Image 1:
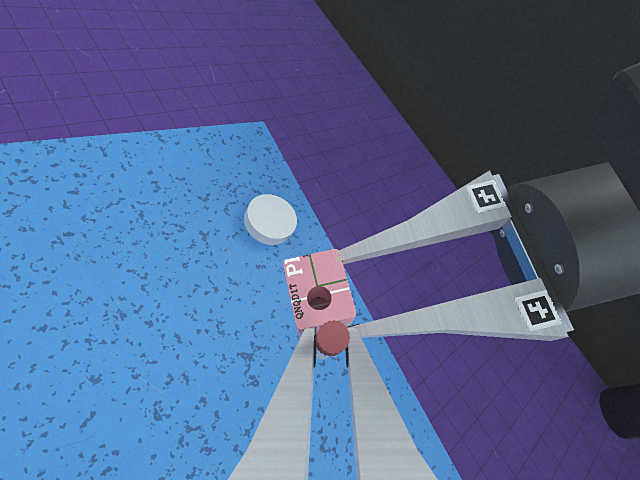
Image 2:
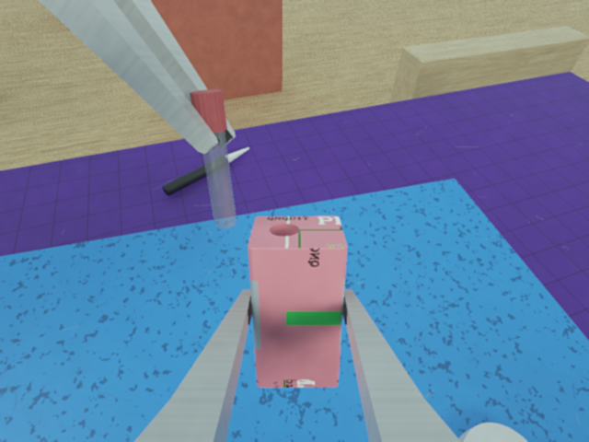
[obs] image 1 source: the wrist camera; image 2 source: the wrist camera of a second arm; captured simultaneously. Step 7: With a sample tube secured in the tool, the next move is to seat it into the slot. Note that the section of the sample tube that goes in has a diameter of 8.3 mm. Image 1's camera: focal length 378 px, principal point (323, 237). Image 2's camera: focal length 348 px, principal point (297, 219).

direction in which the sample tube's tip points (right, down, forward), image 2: [0.04, 0.89, 0.45]
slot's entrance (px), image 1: (319, 297)
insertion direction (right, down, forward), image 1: [-0.02, 0.39, 0.92]
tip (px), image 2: (225, 224)
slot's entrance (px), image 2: (284, 229)

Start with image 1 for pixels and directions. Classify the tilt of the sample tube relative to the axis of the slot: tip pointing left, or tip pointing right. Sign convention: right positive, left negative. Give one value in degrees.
-3

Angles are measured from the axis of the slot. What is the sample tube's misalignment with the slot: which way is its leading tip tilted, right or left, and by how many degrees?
Left, 3 degrees

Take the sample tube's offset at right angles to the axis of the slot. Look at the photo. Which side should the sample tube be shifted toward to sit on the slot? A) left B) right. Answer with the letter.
A

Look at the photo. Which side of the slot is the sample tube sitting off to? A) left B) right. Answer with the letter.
B
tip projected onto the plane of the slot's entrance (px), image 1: (322, 349)

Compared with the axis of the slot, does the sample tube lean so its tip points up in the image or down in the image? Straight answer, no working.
up

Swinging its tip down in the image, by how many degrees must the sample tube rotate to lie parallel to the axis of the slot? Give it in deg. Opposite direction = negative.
+2
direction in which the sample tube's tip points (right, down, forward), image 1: [-0.08, 0.36, 0.93]
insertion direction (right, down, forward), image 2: [0.00, 0.92, 0.40]
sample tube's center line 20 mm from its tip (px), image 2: (218, 174)
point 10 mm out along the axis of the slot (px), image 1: (319, 292)
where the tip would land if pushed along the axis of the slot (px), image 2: (226, 225)
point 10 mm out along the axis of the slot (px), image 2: (284, 204)
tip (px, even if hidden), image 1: (322, 349)

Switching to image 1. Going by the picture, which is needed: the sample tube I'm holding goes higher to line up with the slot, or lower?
higher
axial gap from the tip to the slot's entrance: 0.4 mm
